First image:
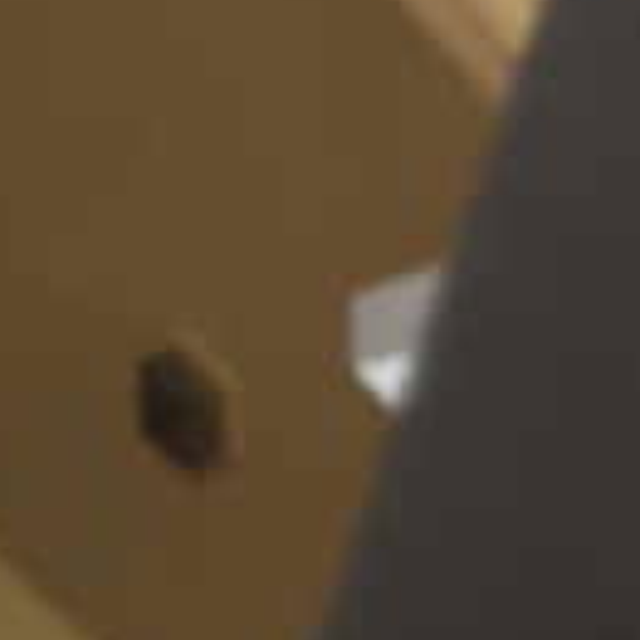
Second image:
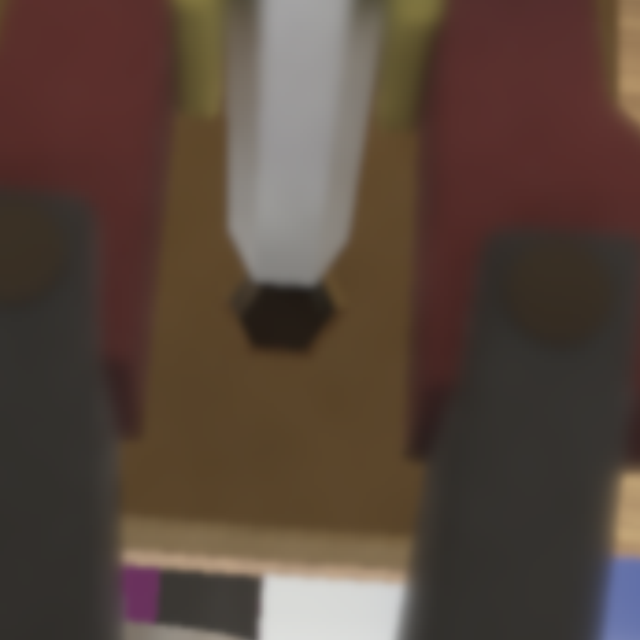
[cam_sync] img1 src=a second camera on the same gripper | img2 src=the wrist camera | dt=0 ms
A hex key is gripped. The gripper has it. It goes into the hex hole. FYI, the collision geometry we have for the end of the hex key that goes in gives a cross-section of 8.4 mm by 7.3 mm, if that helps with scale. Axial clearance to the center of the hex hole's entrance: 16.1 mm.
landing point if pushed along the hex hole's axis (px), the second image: [283, 301]
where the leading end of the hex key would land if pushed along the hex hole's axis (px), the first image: [191, 407]
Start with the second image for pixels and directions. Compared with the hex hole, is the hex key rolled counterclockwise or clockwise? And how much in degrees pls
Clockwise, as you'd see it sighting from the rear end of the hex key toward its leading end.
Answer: 0°
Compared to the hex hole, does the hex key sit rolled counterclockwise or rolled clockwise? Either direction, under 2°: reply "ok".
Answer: ok
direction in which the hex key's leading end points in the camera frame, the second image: [-0.06, 0.46, 0.89]
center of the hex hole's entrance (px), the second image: [283, 301]
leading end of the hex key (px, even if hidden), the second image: [288, 236]
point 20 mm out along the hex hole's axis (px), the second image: [289, 219]
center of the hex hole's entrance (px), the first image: [191, 407]
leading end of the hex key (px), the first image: [390, 349]
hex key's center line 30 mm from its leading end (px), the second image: [300, 68]
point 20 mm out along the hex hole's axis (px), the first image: [442, 333]
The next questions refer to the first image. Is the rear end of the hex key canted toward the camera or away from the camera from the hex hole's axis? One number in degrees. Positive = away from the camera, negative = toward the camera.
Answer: 0
